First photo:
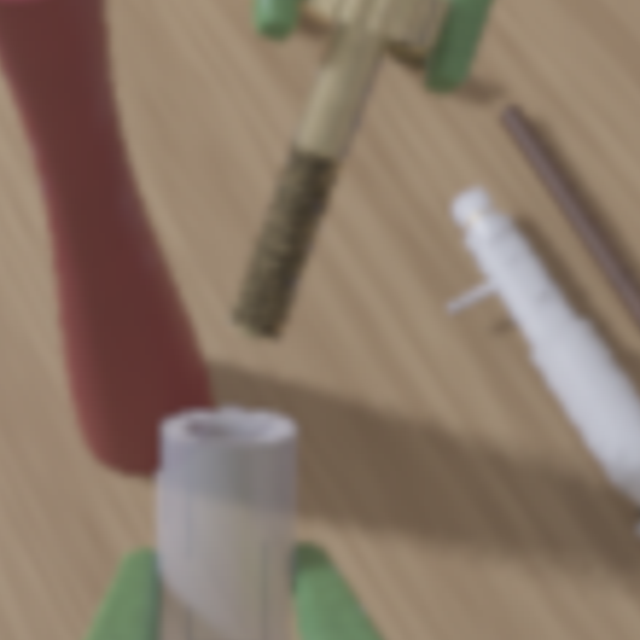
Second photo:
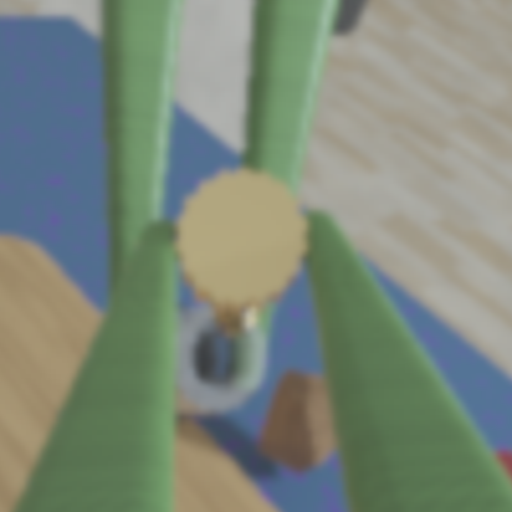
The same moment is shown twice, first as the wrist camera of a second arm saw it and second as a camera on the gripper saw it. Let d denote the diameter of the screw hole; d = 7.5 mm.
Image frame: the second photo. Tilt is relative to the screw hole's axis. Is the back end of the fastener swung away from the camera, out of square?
No
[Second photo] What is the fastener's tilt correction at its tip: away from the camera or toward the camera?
The tip needs 17° toward the camera.
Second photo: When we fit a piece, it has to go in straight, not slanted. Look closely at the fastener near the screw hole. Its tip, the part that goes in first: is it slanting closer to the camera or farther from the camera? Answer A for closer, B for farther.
B
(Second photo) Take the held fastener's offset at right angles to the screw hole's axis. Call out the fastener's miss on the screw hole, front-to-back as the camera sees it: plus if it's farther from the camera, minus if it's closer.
-1.0 mm
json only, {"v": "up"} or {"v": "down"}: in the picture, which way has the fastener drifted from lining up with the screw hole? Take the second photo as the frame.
{"v": "up"}
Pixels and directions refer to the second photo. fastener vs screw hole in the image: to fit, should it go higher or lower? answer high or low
low
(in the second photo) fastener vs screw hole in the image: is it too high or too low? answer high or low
high
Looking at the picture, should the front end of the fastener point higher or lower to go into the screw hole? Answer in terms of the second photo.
higher
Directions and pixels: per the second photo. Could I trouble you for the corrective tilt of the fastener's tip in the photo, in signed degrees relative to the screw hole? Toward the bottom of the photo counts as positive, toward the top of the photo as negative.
-11°
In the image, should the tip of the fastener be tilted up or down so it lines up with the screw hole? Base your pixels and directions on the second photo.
up
